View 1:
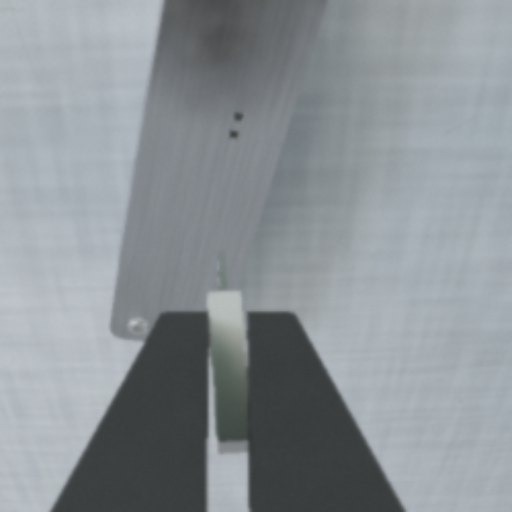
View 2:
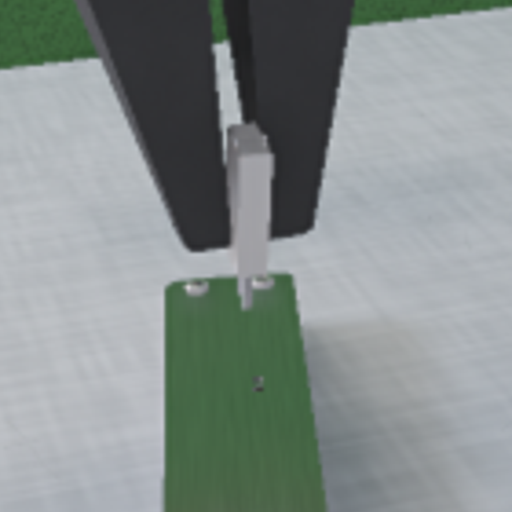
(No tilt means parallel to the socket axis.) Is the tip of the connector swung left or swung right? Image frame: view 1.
It's swung left.

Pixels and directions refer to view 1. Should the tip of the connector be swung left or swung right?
It should be swung right.

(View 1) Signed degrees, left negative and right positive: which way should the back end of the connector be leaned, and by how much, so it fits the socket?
-2°

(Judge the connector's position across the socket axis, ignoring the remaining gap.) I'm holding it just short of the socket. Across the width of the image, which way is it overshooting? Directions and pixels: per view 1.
To the left.

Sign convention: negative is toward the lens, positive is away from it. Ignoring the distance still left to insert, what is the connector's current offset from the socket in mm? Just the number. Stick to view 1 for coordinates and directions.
9.3

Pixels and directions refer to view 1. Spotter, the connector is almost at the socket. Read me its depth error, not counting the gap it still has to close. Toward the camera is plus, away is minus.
-9.3 mm

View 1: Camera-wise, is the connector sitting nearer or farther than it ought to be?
farther

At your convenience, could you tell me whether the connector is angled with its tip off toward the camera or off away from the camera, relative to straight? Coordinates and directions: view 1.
Toward

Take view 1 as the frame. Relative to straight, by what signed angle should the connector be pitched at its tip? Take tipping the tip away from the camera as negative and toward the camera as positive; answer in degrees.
-17°

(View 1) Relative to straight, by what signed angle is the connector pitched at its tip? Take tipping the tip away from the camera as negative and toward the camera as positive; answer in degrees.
+17°

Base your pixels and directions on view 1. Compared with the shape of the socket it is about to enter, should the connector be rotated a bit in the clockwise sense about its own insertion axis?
Yes

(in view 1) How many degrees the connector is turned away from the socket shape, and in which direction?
11° counterclockwise
